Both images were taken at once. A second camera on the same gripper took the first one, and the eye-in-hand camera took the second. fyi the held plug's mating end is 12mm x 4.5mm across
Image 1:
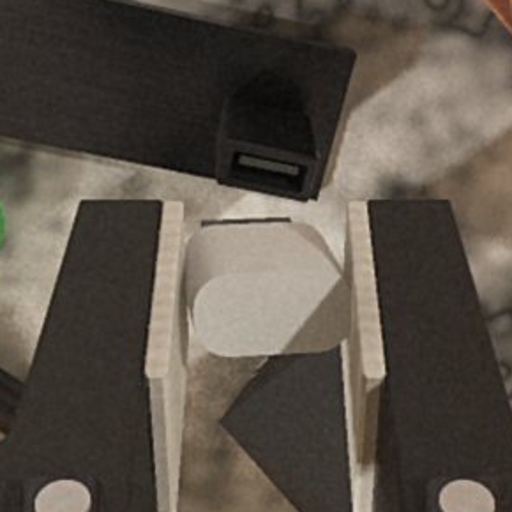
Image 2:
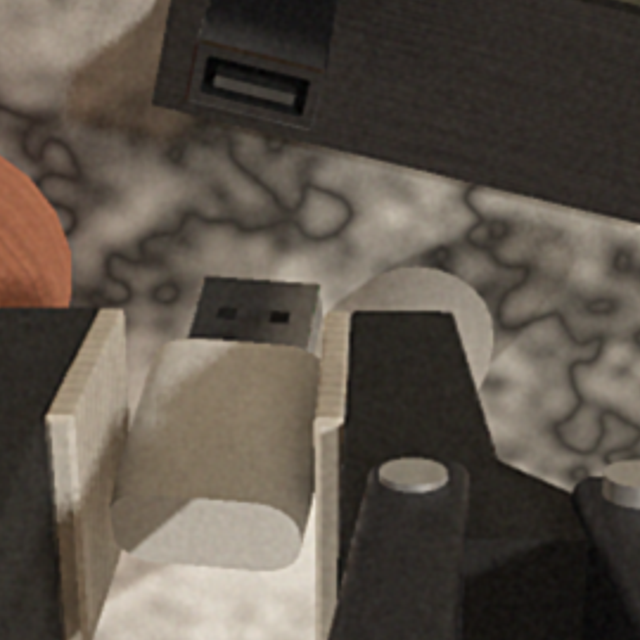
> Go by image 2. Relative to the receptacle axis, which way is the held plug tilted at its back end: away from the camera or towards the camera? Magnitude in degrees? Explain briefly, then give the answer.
Tip at [263, 295]
30 mm back along its center line: [209, 513]
If it were straight, that would be at [230, 475]
The difference has a component of 44.3 px away from the camera
At about 8.71 px/mm, that's 44.3 / 8.71 = 5.1 mm
Its back end leans asin(5.1 / 30) = 10° that way, so its tip points towards the camera
=> away, 10°
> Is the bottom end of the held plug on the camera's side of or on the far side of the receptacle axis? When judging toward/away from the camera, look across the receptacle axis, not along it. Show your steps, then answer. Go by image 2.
Image 2: tip at [263, 295], receptacle at [255, 86]
Image 1: tip at [245, 234], receptacle at [267, 172]
Let g be the gap along the axis, d the offset away from image 2's camera, and s the offset to the right in image 2
s ≈ 5.6 mm
In image 2 it looks 20.0 mm out along the axis: 0.43 g + 0.9 d - 0.03 s = 20.0
In image 1 it looks 7.9 mm out along the axis: 0.37 g - 0.88 d - 0.3 s = 7.9
Solving: g = 37.1 mm, d = 4.7 mm
=> far side
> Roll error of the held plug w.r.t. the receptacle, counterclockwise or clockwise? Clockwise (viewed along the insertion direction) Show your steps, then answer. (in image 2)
Across its tip, its midline runs from [206, 290] to [322, 299]
Matched to the receptacle, that would run from [206, 280] to [320, 309]
So it's rolled about 14° counterclockwise
=> counterclockwise
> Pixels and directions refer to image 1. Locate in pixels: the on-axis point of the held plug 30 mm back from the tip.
[271, 306]
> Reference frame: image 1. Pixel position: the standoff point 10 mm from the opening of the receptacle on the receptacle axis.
[270, 195]
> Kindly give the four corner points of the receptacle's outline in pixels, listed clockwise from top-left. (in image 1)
[234, 150], [308, 166], [301, 193], [227, 178]
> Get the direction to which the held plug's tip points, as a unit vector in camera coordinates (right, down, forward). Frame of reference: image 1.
[-0.11, -0.16, 0.98]
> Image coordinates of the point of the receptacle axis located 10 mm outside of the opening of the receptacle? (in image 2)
[246, 124]
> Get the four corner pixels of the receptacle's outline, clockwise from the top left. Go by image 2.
[207, 54], [311, 80], [302, 117], [199, 92]
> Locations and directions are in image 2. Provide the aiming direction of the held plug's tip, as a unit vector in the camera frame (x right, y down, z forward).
[0.12, -0.72, 0.69]
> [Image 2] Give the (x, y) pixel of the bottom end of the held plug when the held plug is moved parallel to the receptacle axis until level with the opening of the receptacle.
[294, 131]
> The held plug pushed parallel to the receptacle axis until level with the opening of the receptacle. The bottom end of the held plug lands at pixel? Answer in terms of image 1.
[240, 139]
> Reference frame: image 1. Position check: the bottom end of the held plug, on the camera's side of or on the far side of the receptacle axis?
camera's side
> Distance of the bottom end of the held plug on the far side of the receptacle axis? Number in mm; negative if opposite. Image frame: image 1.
-6.0
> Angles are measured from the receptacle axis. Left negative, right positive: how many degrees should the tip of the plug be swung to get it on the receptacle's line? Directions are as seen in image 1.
5°
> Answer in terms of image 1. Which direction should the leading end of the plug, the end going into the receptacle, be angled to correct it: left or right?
right
